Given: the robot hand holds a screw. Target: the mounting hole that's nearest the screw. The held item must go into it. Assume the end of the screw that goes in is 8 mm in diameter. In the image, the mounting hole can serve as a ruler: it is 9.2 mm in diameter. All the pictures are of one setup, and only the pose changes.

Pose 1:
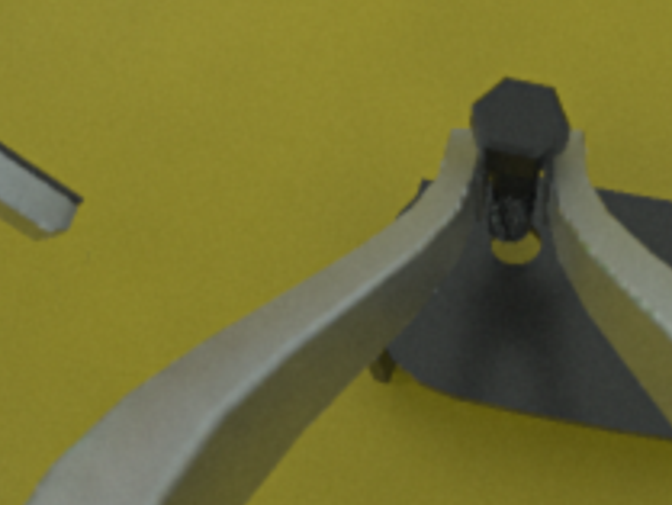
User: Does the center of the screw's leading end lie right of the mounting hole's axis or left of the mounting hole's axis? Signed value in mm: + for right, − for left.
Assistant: -1.2

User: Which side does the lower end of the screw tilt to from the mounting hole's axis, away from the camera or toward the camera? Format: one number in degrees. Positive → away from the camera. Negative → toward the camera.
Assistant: 0

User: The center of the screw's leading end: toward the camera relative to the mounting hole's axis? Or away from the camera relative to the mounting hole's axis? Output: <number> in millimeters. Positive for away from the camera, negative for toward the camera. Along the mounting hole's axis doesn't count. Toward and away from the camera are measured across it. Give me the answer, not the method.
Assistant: -0.5

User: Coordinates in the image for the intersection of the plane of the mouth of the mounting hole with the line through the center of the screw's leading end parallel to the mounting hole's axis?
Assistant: [509, 243]

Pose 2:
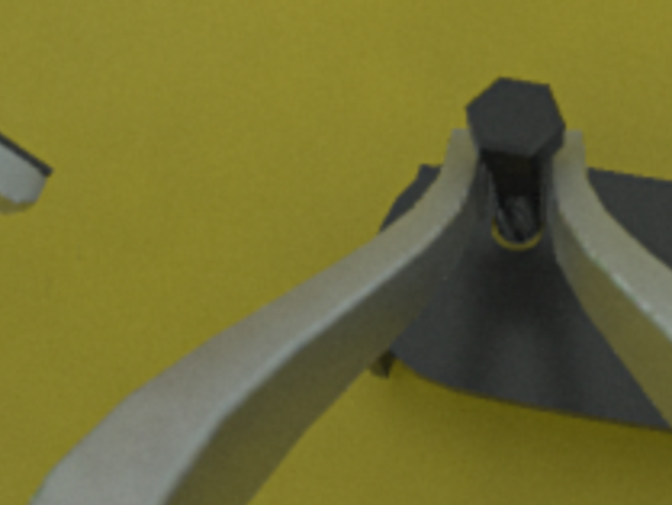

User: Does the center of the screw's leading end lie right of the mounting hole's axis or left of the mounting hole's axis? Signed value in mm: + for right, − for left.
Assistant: 0.2

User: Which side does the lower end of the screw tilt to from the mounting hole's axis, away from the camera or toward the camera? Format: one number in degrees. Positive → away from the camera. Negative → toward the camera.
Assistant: 0

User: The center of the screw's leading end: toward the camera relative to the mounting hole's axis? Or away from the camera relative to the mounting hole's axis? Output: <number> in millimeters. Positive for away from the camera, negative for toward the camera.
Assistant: 0.0

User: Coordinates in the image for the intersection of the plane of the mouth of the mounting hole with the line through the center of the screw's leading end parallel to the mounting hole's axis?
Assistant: [518, 226]

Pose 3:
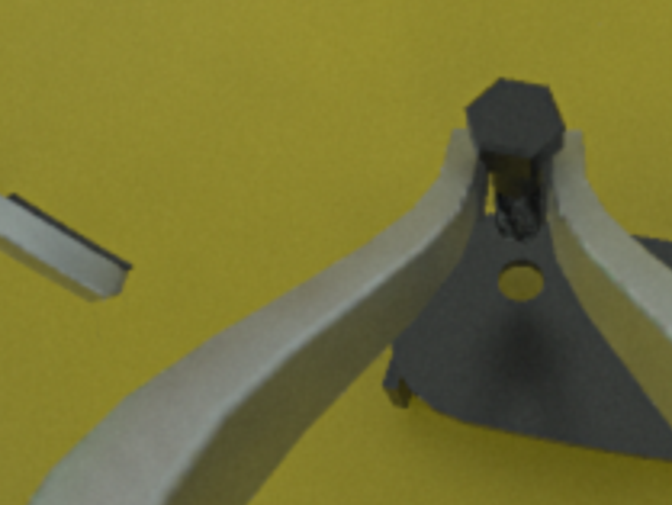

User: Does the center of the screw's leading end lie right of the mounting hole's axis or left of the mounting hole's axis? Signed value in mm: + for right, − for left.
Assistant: 0.0

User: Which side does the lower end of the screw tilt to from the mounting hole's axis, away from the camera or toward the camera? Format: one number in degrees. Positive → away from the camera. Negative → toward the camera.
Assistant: 0

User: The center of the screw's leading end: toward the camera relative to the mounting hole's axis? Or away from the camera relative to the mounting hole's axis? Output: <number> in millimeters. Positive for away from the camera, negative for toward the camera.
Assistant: 0.0

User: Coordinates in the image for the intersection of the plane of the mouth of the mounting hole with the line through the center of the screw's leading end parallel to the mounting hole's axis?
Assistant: [521, 279]

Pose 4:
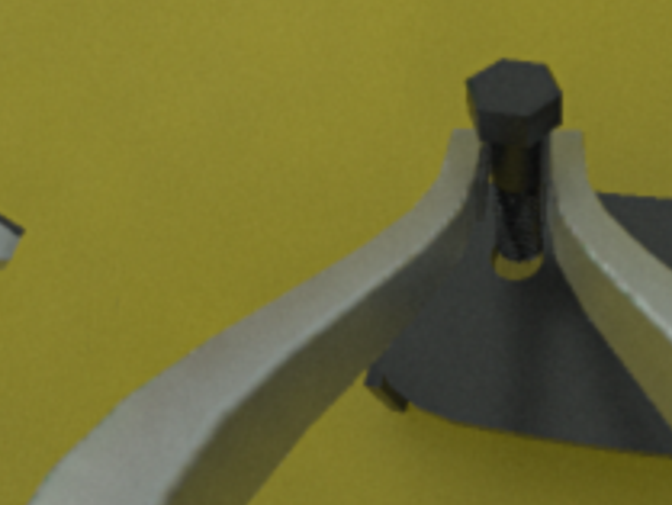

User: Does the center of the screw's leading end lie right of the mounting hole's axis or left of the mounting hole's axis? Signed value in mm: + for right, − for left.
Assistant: 1.1

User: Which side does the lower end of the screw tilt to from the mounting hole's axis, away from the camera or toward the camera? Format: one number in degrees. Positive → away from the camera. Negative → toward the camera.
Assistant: -13

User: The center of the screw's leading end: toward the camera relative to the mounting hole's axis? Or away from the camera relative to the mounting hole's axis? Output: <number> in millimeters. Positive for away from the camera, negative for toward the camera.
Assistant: -0.7

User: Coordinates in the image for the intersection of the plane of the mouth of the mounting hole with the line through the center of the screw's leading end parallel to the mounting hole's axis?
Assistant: [524, 257]

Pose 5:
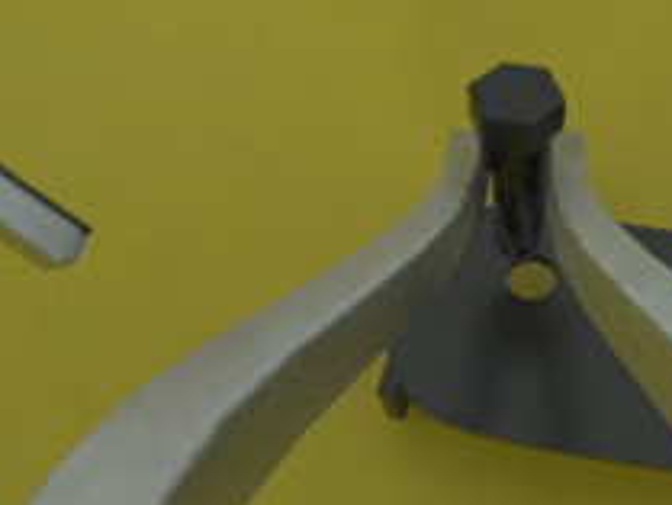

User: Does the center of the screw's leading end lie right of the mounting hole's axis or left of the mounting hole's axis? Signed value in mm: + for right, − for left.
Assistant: -2.3

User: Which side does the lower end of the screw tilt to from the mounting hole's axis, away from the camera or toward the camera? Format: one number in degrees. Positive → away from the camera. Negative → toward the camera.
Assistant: -11

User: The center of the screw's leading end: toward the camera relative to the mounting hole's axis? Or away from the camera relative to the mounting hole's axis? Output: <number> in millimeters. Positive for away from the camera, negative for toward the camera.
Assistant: 0.5

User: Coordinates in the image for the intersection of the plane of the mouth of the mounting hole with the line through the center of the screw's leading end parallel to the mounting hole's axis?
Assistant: [518, 273]

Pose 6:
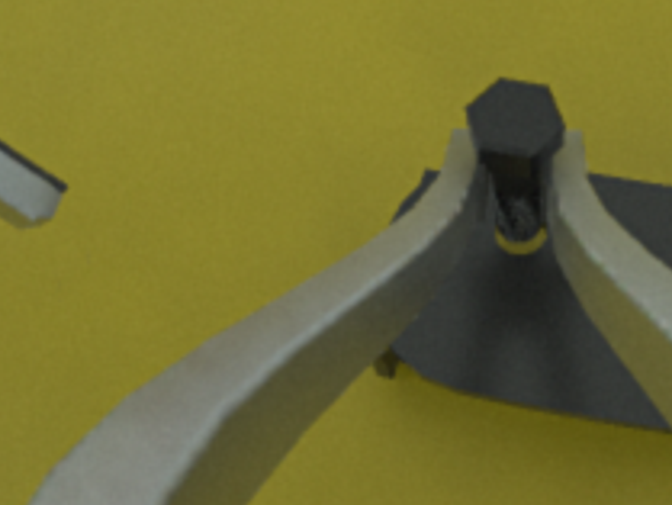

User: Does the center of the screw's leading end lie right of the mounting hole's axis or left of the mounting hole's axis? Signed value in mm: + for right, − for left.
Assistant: -0.3

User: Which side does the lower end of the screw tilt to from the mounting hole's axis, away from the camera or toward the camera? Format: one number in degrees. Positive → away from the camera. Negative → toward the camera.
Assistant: 0

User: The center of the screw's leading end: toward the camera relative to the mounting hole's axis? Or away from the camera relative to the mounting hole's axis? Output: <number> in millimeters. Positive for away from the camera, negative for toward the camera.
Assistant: -0.4

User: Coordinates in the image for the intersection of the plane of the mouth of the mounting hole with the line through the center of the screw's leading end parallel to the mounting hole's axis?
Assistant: [519, 232]
